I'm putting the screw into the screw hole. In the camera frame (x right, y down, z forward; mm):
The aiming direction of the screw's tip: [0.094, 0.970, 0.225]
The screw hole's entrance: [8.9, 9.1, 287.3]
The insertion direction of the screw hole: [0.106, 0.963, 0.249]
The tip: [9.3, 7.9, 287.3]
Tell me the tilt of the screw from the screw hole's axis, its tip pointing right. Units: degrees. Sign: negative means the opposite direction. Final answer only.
-1

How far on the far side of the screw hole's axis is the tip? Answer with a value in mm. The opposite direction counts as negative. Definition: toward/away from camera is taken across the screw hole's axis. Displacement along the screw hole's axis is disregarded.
+0.3

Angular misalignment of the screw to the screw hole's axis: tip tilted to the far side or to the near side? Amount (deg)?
1 deg to the near side
